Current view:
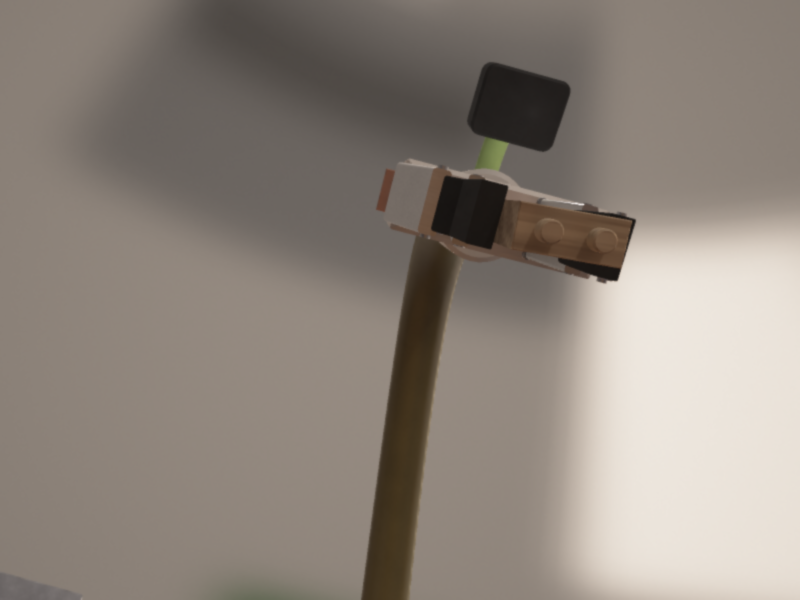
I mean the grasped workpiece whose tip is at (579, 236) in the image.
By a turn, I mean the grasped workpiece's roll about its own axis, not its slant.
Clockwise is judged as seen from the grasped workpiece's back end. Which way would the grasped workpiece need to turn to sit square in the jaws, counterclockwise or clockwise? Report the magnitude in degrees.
Counterclockwise, 4 degrees
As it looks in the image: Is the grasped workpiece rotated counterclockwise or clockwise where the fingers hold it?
Counterclockwise
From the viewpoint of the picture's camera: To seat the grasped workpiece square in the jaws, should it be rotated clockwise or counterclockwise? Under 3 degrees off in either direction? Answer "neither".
Clockwise
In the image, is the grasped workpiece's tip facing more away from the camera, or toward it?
Toward
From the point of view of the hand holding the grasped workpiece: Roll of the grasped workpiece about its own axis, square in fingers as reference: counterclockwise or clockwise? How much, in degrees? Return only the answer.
Clockwise, 4 degrees
